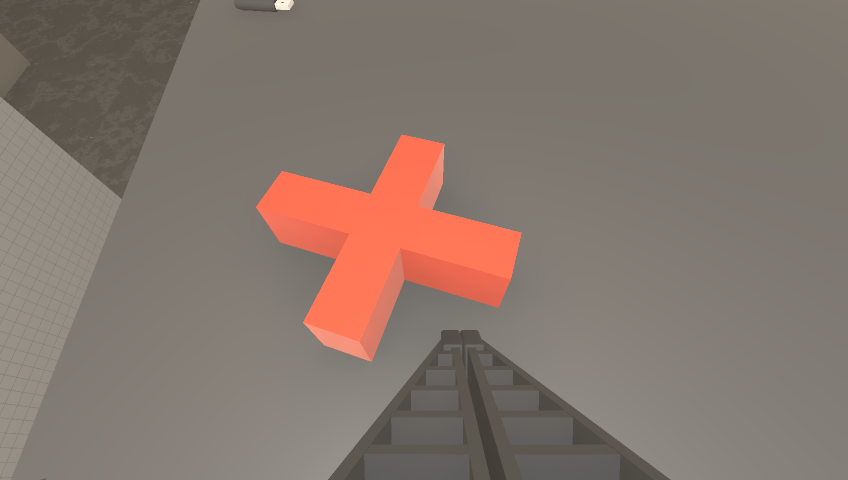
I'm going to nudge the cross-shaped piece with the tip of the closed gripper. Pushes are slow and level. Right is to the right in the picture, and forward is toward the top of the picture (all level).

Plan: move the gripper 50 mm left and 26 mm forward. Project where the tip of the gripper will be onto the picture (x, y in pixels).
[346, 295]

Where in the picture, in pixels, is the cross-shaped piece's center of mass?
[388, 238]

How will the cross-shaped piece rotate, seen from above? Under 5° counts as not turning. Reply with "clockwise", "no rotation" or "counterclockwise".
clockwise

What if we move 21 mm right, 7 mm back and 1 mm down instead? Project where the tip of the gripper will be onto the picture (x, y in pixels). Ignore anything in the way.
[513, 370]

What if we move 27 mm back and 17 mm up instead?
[467, 422]

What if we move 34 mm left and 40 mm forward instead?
[384, 268]
